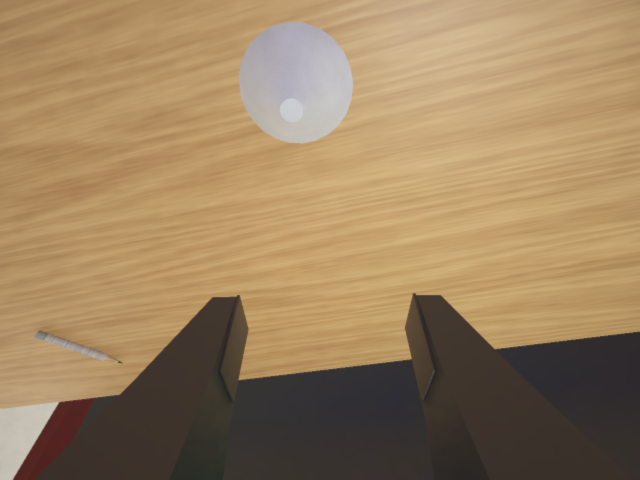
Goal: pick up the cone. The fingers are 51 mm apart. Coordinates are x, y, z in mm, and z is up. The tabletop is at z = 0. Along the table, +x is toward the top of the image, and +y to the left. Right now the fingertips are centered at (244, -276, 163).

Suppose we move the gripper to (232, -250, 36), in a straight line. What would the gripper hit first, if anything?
Nothing
